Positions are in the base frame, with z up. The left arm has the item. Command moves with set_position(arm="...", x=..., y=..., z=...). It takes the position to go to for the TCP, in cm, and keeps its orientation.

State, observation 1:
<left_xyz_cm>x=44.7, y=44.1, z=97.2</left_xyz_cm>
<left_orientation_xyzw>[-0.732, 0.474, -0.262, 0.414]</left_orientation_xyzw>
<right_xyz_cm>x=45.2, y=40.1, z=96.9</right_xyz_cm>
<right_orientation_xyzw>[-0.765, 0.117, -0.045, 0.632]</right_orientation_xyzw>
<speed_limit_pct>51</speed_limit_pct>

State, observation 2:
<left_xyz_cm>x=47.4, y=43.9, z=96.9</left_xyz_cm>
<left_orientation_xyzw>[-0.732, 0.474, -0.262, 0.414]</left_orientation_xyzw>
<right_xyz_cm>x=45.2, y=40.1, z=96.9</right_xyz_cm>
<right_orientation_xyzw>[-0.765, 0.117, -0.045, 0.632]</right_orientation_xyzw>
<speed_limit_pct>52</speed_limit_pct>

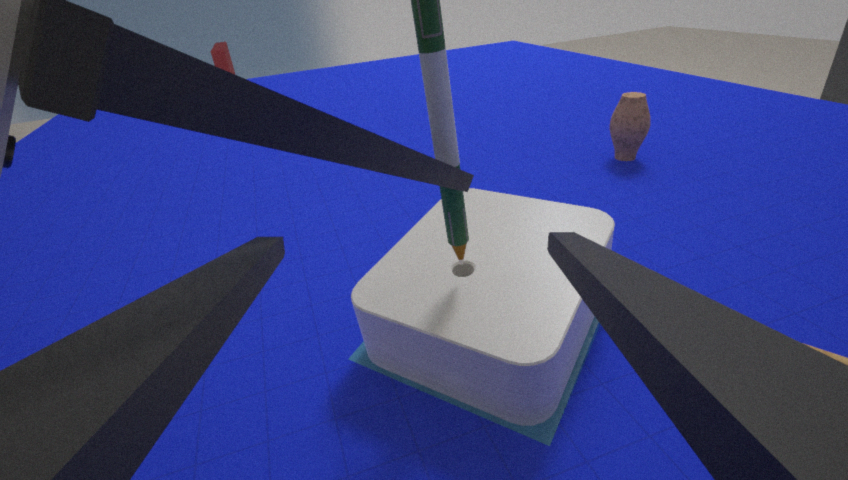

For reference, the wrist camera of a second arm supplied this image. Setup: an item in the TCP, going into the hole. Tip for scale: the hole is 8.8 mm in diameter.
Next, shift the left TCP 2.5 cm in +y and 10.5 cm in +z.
set_position(arm="left", x=47.4, y=46.4, z=107.4)
